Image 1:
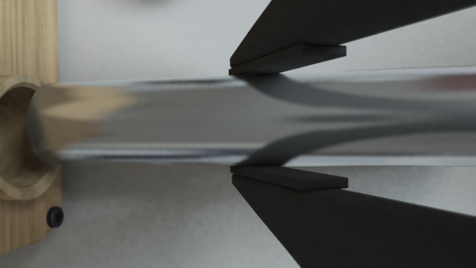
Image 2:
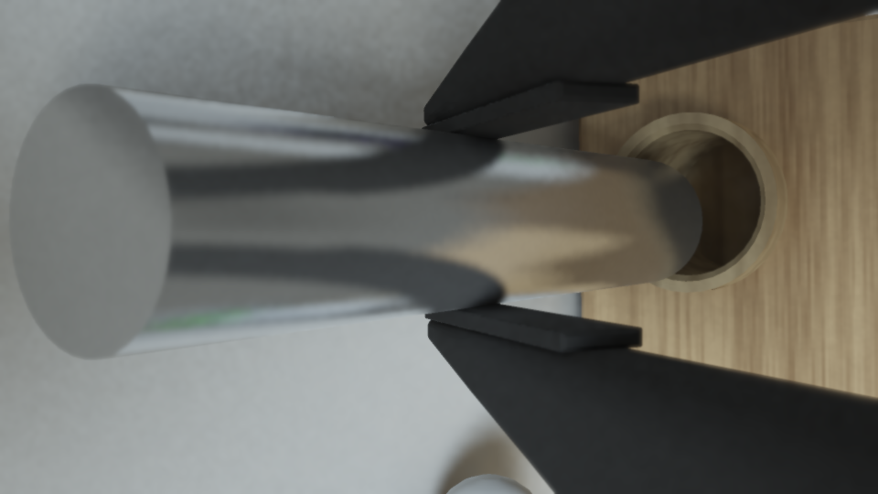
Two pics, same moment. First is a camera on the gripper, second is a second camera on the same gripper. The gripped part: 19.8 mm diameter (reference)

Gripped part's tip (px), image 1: (53, 124)
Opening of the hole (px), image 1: (29, 137)
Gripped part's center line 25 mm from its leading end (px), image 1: (149, 122)
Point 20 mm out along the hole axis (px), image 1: (108, 136)
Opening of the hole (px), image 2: (684, 202)
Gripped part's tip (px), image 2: (642, 221)
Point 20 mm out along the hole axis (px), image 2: (633, 200)
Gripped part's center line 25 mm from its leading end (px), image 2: (570, 221)
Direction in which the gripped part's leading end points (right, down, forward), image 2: [0.58, -0.02, 0.81]
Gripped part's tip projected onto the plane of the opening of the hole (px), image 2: (647, 221)
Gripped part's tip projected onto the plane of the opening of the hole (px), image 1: (45, 124)

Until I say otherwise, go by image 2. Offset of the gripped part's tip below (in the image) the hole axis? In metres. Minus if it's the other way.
0.0032

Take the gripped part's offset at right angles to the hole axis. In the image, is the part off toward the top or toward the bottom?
Bottom

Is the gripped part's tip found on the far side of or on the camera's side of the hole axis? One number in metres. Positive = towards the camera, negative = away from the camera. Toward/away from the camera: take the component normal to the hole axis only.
-0.0062

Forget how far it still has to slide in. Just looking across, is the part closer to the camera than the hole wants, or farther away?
farther away
